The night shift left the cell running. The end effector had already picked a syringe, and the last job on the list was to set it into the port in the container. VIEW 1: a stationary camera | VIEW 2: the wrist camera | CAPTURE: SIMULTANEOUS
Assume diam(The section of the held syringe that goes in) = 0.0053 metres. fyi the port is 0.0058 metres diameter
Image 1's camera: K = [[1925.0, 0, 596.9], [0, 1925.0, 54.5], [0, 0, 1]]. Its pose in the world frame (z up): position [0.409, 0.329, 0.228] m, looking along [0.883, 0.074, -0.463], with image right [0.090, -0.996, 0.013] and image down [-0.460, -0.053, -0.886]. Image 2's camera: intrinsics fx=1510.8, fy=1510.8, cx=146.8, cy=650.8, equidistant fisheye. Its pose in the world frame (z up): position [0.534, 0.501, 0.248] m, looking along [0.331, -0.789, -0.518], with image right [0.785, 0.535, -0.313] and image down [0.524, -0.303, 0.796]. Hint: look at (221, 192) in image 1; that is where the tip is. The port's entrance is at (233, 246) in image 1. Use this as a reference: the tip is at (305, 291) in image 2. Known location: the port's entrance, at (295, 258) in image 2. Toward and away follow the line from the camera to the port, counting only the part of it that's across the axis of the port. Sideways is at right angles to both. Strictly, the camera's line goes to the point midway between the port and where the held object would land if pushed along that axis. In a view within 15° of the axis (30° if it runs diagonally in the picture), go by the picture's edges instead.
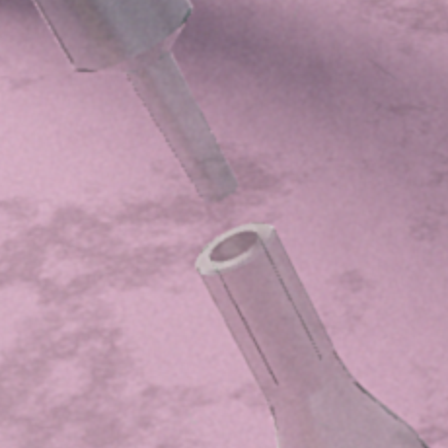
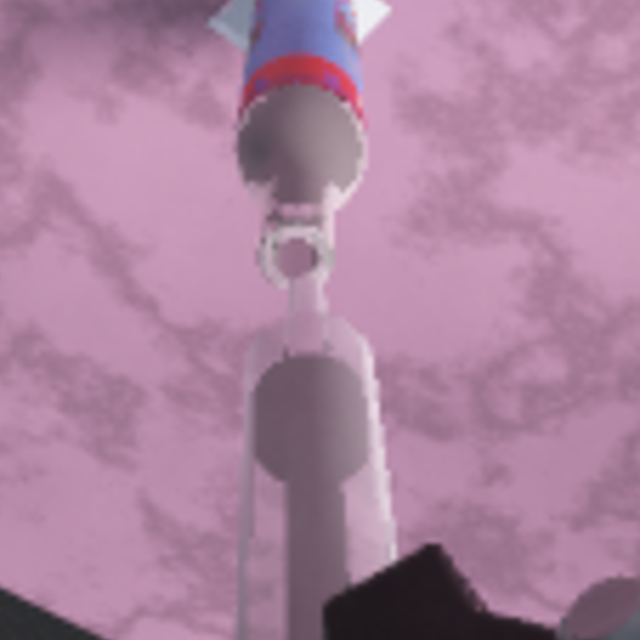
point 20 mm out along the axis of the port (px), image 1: (154, 93)
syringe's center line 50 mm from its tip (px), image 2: (315, 516)
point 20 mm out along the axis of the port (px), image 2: (292, 332)
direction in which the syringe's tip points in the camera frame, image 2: [0.07, -0.61, 0.79]
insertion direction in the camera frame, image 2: [0.10, -0.64, 0.77]
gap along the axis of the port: 6 mm
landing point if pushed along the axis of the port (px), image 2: (306, 271)
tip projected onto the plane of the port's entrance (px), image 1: (242, 234)

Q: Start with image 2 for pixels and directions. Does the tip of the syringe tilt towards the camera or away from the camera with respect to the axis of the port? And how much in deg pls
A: away, 2 degrees

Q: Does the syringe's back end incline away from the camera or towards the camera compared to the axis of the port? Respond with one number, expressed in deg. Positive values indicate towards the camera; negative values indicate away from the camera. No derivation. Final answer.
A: 2

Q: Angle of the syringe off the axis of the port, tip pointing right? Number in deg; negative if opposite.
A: -2

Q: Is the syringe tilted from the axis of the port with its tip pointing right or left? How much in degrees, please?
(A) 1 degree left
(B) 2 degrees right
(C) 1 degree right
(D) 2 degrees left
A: D

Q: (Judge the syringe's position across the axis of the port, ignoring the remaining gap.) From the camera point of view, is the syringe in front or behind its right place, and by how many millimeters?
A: Behind, 2 mm

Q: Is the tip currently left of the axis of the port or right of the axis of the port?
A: right

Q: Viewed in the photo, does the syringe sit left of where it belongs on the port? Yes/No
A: No

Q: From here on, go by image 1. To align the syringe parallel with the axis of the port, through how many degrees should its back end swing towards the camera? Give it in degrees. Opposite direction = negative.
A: 2

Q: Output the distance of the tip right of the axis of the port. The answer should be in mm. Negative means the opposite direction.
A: 1

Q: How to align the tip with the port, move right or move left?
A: left
